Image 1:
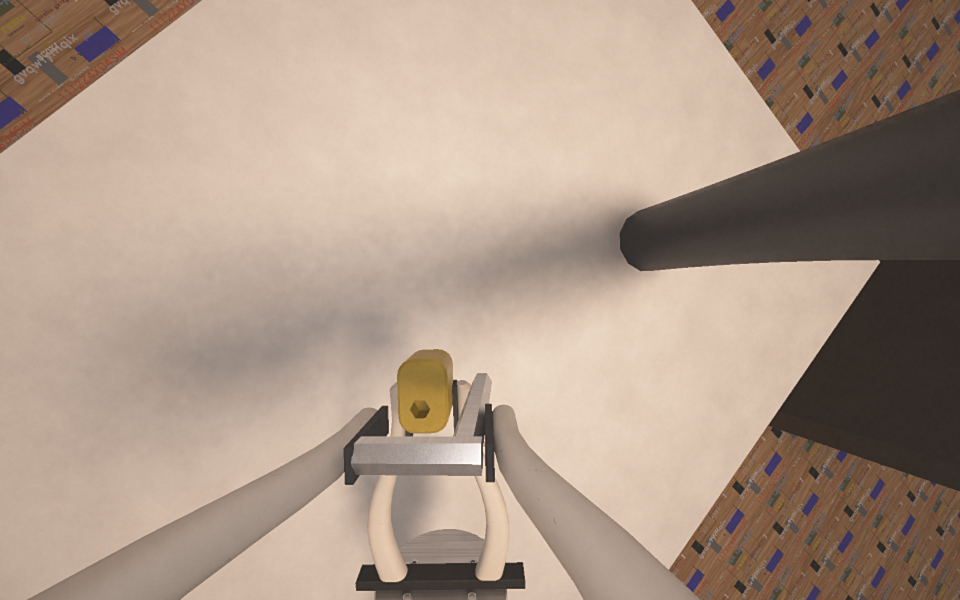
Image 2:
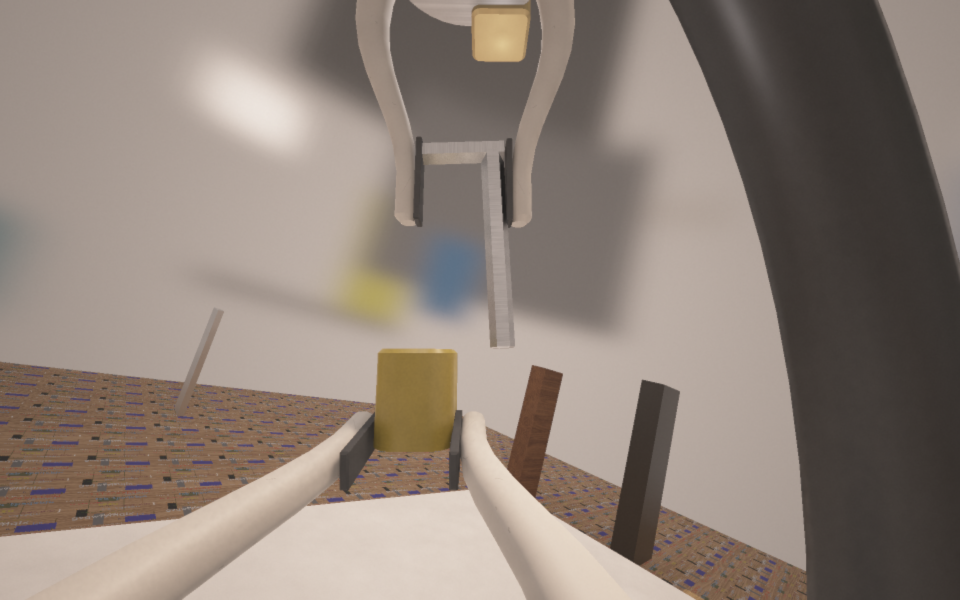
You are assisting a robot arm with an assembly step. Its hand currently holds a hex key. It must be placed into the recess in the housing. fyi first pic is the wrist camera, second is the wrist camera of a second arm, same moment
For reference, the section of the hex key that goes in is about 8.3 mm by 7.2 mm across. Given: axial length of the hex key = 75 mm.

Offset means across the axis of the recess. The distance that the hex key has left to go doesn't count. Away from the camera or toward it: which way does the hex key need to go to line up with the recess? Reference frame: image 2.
toward
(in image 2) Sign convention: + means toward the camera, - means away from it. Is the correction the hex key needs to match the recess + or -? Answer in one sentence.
The correction is +.
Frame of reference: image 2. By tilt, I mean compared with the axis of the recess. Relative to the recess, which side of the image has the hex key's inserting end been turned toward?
Right
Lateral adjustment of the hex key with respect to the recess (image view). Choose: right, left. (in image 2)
Left
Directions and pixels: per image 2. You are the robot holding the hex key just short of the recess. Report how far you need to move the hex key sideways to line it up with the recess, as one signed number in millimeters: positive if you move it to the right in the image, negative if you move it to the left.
-27 mm
